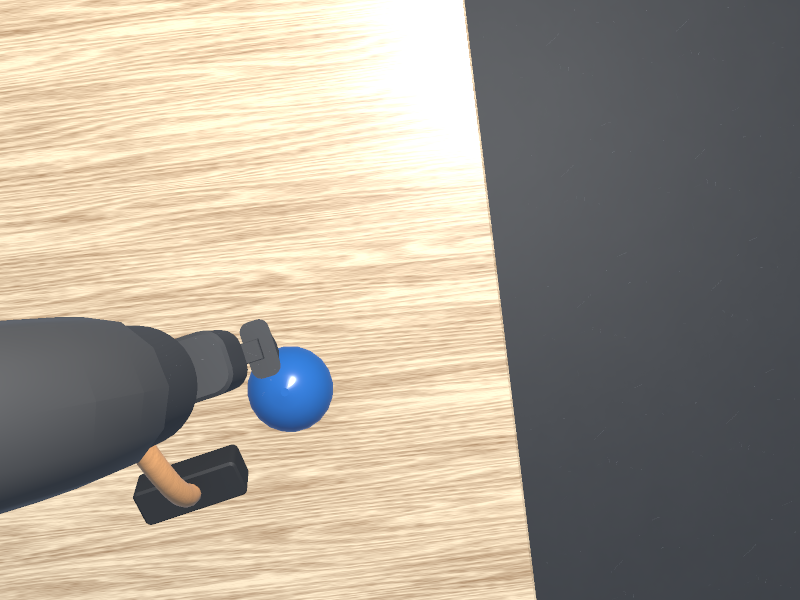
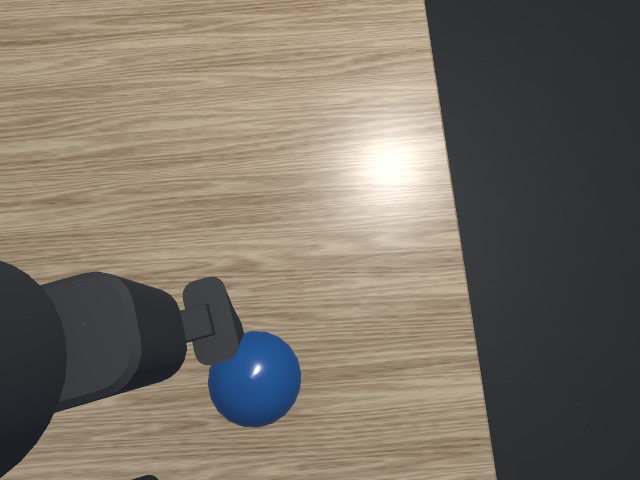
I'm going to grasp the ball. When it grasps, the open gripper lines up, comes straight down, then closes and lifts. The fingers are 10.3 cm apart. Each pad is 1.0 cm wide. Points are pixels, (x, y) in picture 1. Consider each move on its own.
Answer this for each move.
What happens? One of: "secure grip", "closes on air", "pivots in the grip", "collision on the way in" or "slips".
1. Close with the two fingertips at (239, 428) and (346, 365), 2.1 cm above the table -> secure grip
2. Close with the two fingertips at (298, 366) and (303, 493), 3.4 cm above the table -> collision on the way in
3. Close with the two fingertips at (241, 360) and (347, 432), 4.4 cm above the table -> secure grip
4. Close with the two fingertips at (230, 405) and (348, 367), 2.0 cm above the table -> secure grip
